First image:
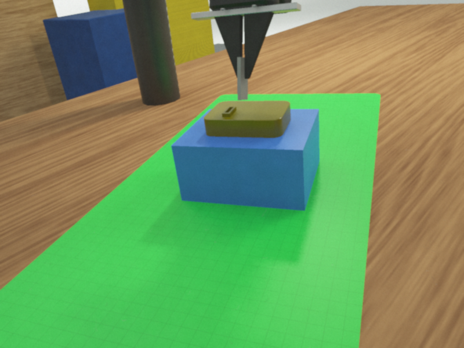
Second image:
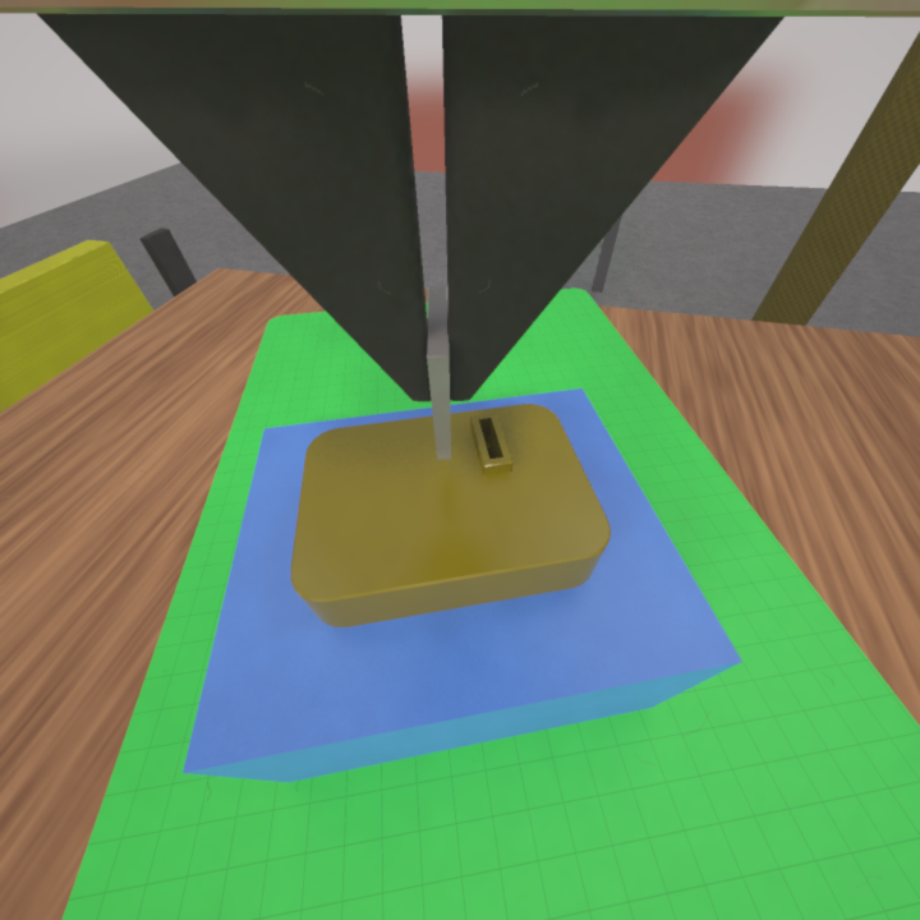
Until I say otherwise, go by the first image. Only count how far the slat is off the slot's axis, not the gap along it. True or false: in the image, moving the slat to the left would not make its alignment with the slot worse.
True

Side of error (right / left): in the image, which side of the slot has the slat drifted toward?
Right

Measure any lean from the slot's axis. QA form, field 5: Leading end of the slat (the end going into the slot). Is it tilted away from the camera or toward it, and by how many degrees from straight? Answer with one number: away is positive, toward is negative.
-15°

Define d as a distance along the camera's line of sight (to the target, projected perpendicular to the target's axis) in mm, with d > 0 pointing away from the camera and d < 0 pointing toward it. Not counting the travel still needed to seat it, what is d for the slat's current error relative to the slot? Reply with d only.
-1.0

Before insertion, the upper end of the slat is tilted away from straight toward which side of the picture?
Right
